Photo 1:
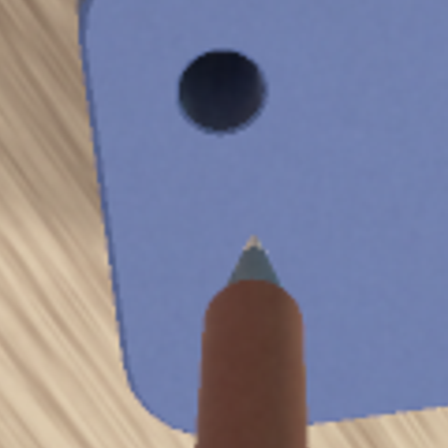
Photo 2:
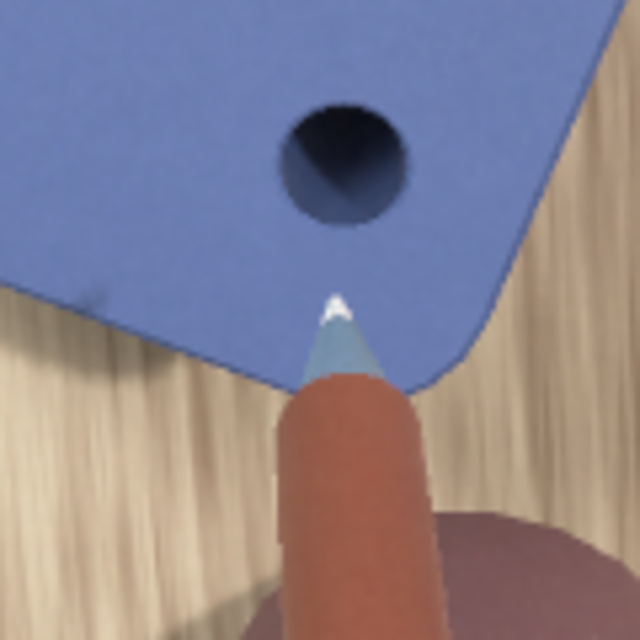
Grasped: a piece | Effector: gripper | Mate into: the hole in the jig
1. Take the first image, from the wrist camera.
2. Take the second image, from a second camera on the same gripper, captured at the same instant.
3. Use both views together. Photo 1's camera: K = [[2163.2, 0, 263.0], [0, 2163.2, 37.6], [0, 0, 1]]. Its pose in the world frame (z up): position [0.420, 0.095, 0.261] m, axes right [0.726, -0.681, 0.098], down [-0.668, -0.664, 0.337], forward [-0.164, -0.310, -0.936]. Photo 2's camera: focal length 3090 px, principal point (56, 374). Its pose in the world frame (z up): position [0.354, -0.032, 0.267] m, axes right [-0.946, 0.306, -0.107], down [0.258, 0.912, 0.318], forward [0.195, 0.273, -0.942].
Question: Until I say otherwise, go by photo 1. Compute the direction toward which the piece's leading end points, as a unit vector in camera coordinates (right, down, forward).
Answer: [0.00, -0.27, 0.96]
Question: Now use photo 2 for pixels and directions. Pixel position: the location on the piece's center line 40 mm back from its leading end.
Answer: (363, 614)
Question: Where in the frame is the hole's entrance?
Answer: (343, 168)
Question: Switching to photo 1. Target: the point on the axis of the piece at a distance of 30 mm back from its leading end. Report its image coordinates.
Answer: (252, 379)
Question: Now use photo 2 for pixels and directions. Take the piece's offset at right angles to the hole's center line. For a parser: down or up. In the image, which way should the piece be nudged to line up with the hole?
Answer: down
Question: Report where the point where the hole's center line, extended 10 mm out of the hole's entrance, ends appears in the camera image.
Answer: (340, 204)
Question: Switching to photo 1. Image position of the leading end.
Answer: (254, 239)
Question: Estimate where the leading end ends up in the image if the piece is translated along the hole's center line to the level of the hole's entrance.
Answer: (222, 98)
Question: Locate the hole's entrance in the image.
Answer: (221, 91)
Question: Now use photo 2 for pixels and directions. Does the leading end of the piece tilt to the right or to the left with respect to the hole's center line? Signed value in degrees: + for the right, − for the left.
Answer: -3
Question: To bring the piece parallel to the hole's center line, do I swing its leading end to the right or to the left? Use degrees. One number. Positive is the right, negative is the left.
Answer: 3
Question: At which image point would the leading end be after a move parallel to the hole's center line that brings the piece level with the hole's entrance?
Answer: (346, 158)
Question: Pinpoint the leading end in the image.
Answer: (335, 302)
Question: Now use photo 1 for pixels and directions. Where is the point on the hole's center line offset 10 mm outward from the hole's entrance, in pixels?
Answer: (229, 126)
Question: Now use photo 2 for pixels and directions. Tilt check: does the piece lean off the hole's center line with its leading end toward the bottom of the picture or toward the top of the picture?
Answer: Up
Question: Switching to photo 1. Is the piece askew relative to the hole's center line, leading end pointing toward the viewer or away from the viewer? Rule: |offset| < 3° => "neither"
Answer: Away
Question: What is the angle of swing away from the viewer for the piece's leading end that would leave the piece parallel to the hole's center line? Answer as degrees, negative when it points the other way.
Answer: -5
